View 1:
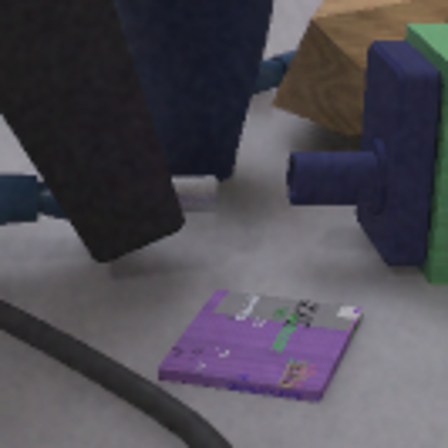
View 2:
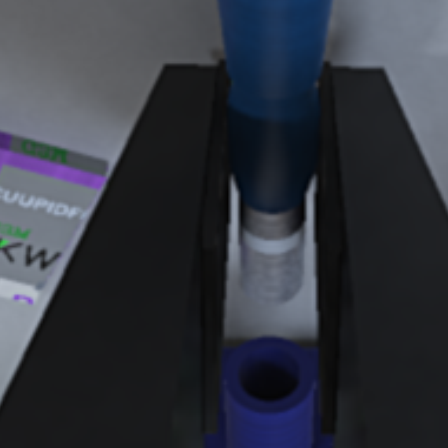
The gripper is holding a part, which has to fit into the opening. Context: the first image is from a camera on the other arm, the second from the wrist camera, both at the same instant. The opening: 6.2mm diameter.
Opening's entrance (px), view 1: (291, 179)
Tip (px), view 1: (215, 193)
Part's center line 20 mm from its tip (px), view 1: (96, 196)
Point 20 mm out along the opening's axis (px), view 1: (173, 181)
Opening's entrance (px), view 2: (269, 374)
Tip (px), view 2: (271, 280)
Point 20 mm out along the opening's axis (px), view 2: (269, 256)
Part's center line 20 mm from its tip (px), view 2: (273, 141)
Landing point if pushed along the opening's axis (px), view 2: (271, 353)
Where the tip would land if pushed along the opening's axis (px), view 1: (291, 192)
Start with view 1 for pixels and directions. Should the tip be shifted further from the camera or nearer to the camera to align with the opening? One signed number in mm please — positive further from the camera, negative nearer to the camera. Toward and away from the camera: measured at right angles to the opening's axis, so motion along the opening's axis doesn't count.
-0.9
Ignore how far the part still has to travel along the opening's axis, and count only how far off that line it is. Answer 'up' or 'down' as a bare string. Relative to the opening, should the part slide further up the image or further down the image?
up
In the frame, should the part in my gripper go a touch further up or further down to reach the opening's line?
up
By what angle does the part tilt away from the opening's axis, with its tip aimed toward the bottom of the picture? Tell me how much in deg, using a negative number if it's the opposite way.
0
